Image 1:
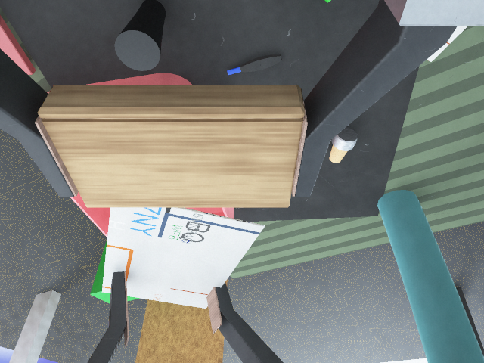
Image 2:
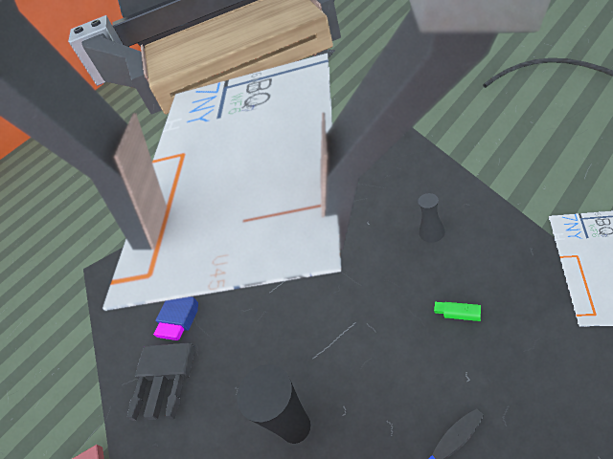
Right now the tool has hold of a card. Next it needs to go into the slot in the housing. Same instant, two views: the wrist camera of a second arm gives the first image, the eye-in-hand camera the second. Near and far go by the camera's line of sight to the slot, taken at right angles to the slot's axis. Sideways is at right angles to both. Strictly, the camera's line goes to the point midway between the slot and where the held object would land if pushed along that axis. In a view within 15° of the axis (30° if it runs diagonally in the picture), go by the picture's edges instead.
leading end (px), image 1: (191, 210)
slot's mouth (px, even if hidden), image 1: (189, 193)
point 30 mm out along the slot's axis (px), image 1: (197, 242)
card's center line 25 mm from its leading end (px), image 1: (178, 244)
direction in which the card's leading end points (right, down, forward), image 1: [0.32, -0.60, -0.73]
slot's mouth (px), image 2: (244, 65)
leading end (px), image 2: (249, 75)
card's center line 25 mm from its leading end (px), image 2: (242, 119)
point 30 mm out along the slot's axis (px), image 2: (264, 104)
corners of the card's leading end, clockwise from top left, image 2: (179, 92), (323, 54), (323, 56), (180, 95)
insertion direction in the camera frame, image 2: [-0.29, -0.64, 0.71]
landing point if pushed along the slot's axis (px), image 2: (244, 65)
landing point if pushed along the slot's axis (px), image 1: (189, 194)
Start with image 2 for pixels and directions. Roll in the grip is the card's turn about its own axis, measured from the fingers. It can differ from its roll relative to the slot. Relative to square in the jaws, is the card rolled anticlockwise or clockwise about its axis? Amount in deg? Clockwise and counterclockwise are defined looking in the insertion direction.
anticlockwise, 16 degrees
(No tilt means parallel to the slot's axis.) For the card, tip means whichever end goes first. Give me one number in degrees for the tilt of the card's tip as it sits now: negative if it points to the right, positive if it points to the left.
-19°
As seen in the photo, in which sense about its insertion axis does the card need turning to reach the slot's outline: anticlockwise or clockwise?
clockwise
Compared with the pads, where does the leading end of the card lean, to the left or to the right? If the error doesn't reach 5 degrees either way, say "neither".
neither
